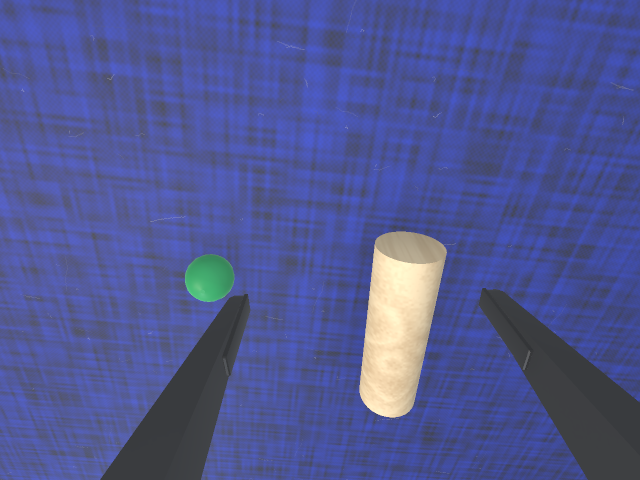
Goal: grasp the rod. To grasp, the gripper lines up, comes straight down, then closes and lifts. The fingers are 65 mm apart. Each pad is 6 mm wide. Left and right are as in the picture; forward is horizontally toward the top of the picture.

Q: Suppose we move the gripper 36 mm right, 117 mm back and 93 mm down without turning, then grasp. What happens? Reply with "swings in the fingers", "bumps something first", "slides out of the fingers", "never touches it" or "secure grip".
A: secure grip
